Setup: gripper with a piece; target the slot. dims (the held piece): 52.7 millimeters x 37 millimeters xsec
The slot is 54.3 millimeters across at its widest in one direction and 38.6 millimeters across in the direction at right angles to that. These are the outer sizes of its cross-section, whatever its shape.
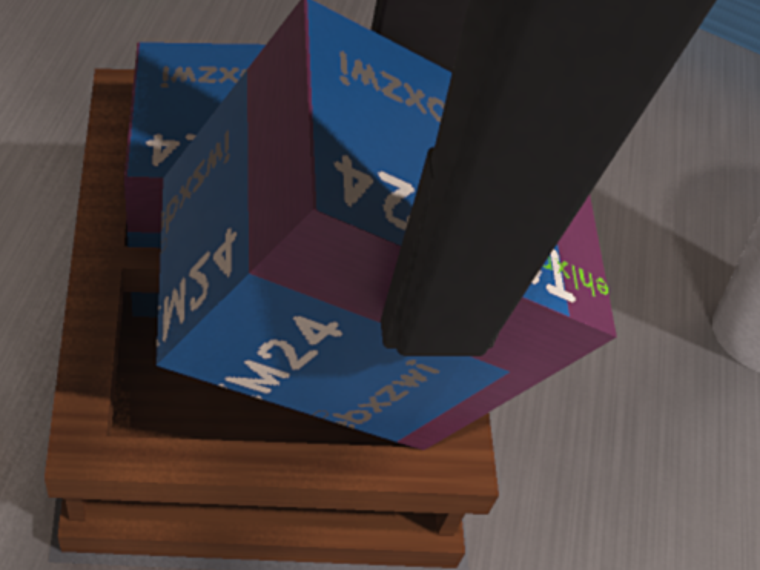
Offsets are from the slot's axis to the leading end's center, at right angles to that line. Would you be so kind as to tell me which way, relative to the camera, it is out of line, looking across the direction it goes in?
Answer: Toward the camera
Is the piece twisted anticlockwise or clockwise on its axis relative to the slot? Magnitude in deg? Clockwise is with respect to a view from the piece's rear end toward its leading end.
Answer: 2° anticlockwise
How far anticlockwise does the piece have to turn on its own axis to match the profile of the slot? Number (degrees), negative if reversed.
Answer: -2
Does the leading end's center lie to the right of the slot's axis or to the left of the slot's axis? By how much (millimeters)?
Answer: 5.2 mm right
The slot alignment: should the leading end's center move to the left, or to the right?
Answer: Left
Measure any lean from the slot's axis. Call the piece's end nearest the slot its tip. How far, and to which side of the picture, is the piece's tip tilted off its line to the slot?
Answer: 29° to the left
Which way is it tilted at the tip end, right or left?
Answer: left
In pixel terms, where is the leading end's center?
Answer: [295, 316]
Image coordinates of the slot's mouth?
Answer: [261, 352]
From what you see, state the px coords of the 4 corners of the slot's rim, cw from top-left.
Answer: [121, 268], [403, 276], [416, 447], [106, 436]
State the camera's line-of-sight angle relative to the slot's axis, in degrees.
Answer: 37
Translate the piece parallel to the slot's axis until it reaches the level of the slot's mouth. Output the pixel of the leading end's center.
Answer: [287, 365]
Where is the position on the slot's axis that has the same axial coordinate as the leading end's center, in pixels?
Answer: [267, 303]
